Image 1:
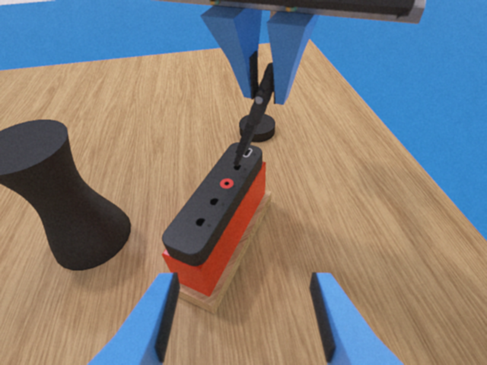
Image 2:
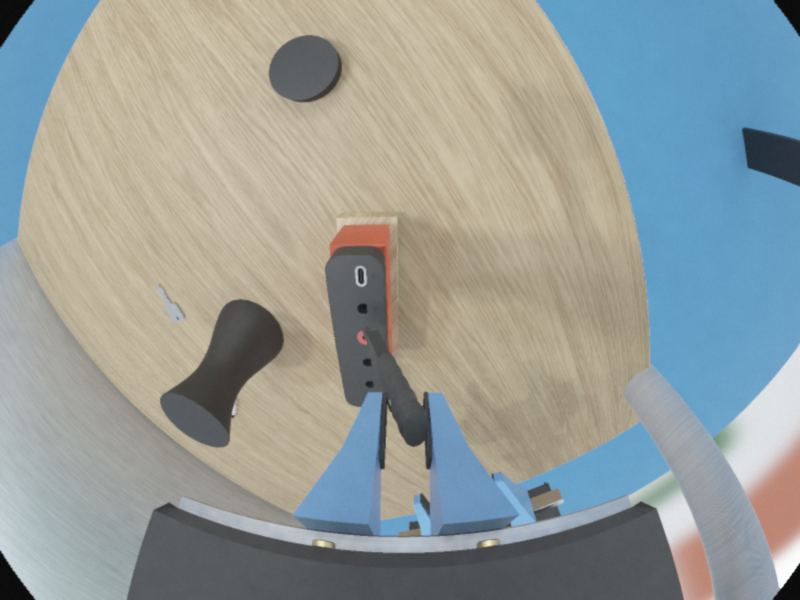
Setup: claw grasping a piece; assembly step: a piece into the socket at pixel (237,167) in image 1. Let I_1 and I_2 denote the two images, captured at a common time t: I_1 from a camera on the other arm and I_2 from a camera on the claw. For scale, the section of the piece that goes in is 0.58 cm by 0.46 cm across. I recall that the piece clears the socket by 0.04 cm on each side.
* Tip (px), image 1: (236, 163)
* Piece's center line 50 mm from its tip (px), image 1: (260, 103)
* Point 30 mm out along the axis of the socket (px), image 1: (235, 135)
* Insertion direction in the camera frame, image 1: [0.04, 0.69, 0.73]
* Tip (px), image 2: (368, 331)
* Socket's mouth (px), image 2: (363, 308)
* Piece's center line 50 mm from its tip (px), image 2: (394, 387)
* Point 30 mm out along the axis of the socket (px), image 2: (355, 344)
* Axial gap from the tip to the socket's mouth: 11 mm
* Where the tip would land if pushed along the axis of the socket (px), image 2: (370, 319)
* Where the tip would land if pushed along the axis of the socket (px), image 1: (237, 174)
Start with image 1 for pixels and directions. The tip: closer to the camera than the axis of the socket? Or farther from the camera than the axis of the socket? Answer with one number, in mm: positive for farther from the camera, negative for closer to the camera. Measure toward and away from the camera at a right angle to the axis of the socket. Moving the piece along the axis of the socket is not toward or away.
-7
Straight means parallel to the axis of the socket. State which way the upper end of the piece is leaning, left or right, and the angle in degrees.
Right, 20.1 degrees
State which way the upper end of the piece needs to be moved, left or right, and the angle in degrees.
Left, 20.1 degrees
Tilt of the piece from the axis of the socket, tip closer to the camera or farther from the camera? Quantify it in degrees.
Closer, 1.0 degrees
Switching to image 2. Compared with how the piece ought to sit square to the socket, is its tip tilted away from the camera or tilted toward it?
Away from the camera
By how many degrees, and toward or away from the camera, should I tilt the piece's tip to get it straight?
14.5 degrees, toward the camera.
